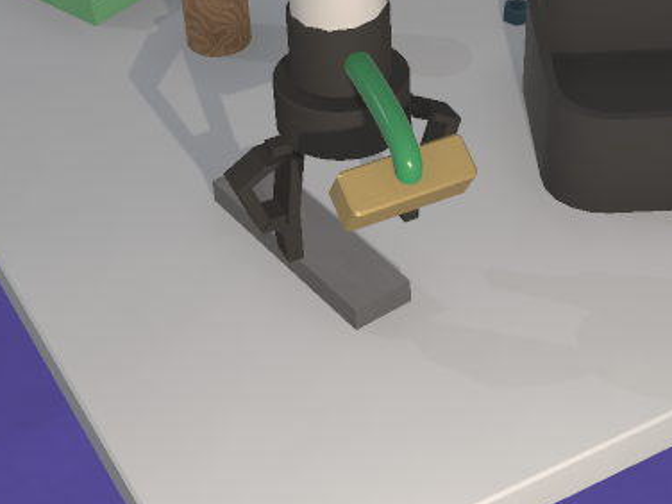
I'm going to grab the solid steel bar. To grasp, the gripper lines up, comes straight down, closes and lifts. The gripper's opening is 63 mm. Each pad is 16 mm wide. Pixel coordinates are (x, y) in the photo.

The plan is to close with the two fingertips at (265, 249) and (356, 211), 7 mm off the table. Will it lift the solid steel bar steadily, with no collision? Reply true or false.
true
